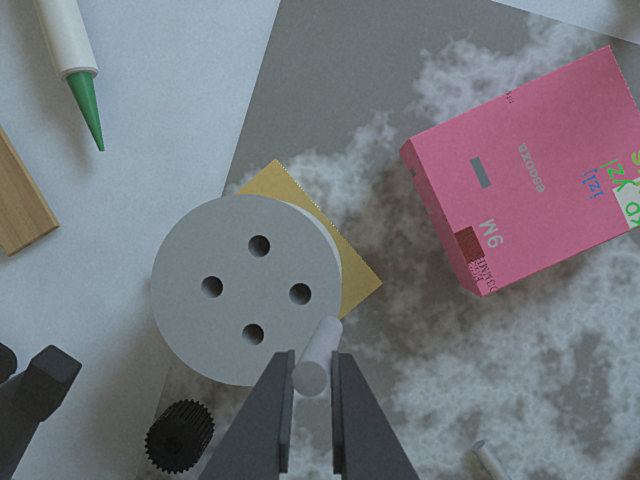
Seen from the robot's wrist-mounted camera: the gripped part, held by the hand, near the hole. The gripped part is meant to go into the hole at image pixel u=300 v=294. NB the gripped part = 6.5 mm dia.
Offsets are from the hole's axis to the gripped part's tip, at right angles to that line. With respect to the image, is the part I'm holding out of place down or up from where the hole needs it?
down
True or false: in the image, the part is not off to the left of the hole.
True
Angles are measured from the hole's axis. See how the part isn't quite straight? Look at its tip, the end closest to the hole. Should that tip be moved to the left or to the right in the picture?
Left
